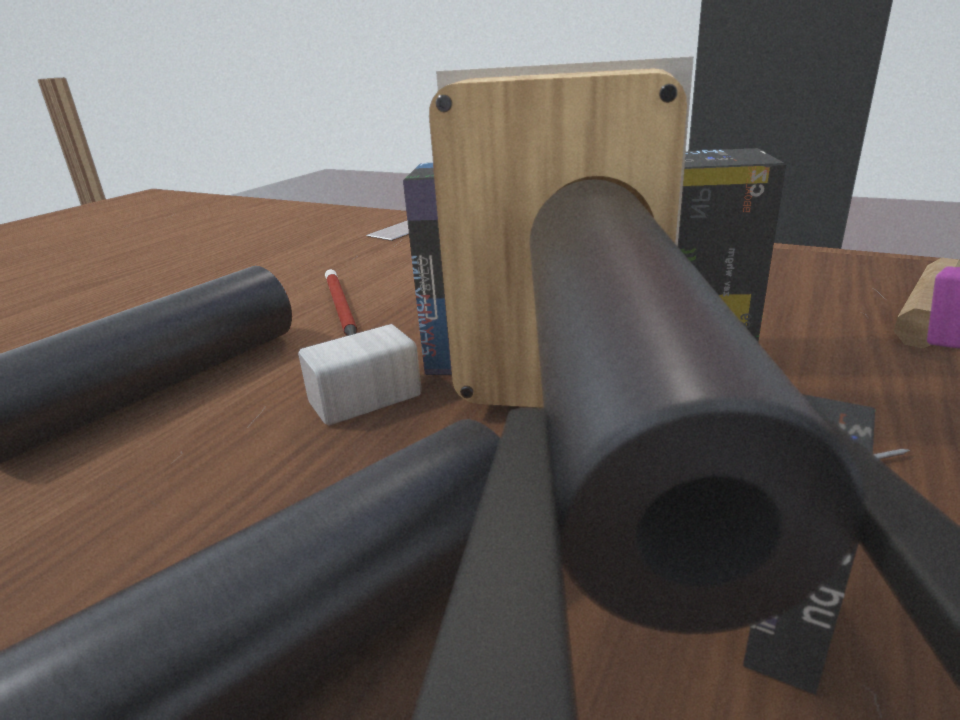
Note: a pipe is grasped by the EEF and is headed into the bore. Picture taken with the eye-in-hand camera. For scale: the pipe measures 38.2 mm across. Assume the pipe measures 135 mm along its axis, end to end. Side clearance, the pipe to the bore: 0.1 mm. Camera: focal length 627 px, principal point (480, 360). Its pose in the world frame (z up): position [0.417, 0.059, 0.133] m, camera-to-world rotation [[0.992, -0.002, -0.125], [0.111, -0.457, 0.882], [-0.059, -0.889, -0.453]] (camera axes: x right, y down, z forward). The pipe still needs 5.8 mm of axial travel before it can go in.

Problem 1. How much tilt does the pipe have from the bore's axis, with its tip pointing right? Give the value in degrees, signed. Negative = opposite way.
-9

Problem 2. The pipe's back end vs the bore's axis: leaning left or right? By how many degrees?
9 degrees right

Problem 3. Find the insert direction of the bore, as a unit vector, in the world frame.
[0.10, 1.00, 0.00]

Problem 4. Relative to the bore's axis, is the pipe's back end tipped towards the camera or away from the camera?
towards

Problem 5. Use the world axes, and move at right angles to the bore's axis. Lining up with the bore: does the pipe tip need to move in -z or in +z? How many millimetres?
0.1 mm -z

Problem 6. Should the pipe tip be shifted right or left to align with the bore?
right

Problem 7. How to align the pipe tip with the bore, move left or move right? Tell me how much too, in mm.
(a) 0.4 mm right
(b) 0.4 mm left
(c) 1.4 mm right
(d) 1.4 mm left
c

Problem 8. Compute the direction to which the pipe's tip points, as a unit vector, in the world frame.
[-0.07, 1.00, -0.02]

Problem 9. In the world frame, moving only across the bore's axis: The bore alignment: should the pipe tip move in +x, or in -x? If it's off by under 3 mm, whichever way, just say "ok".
ok
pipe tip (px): (589, 241)
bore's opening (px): (594, 236)
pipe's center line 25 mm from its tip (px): (599, 265)
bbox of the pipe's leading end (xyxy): [529, 180, 650, 297]
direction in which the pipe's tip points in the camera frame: [0.05, -0.44, 0.90]
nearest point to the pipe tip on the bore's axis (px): (594, 241)
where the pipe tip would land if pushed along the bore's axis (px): (590, 235)
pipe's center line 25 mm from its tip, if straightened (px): (585, 266)
